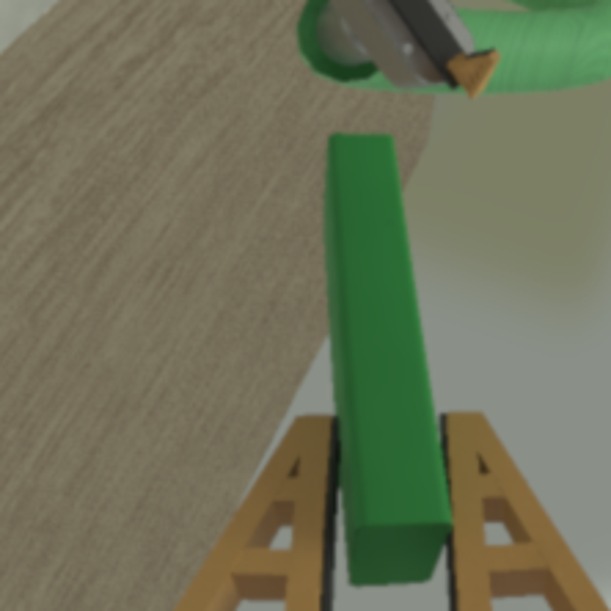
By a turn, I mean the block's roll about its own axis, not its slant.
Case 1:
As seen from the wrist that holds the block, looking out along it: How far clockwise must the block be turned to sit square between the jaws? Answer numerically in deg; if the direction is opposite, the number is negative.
-8
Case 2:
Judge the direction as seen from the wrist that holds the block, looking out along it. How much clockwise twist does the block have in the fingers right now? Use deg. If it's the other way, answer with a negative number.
8
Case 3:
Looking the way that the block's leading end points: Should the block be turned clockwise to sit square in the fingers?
No
